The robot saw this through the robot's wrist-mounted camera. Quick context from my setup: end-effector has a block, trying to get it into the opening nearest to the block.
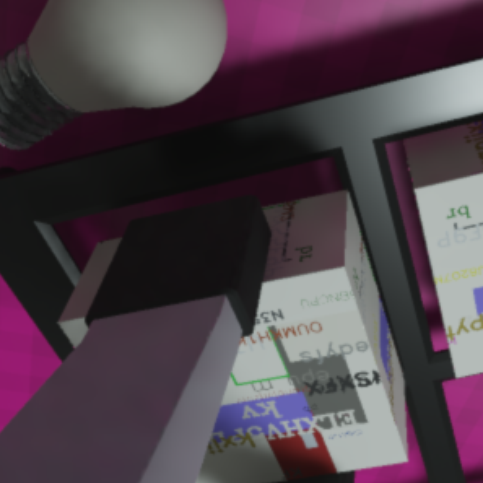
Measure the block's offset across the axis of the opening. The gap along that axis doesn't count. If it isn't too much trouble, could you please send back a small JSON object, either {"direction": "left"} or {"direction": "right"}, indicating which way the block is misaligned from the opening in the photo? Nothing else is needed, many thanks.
{"direction": "right"}

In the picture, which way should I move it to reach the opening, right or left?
left

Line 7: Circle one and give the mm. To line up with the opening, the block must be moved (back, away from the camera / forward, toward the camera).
Back, away from the camera, 1.6 mm

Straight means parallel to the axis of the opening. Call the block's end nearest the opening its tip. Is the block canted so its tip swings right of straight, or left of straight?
Right
